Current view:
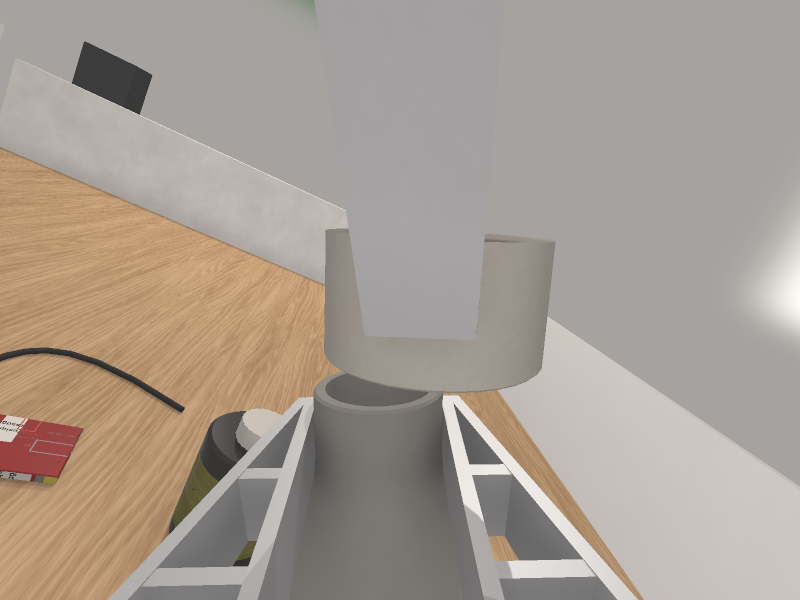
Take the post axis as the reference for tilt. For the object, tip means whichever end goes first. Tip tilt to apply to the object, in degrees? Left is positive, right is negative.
-2.7°
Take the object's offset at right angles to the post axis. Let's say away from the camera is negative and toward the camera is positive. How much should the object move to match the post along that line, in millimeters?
-21.7 mm
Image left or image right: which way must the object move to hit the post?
Image left
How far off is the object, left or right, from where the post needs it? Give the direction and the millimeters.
8.4 mm right
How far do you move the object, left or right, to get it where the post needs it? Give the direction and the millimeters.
8.4 mm left
